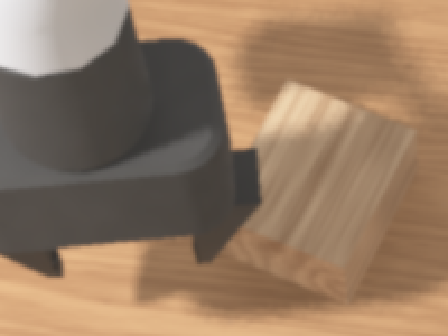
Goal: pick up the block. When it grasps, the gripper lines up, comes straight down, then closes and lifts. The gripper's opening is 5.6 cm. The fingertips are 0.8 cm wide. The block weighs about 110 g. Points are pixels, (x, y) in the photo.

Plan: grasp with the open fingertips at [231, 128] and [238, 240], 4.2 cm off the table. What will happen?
The fingers miss it, and close on air.
